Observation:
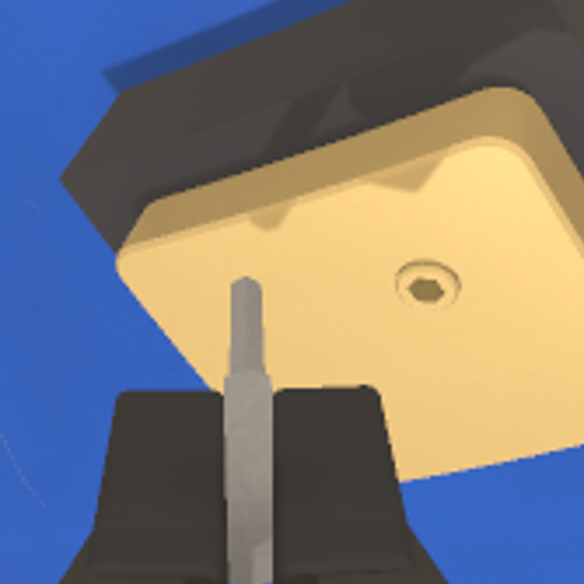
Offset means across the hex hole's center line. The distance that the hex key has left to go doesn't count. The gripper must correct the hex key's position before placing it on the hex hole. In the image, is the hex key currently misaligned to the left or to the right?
To the left
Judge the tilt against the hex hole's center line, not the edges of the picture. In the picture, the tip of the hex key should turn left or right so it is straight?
right
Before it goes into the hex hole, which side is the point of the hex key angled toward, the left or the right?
It's angled toward the left.
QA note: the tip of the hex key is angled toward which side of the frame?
Left
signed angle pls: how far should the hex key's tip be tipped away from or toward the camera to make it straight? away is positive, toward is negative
-22°
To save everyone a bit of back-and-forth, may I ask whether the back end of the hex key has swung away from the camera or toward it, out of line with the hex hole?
Toward
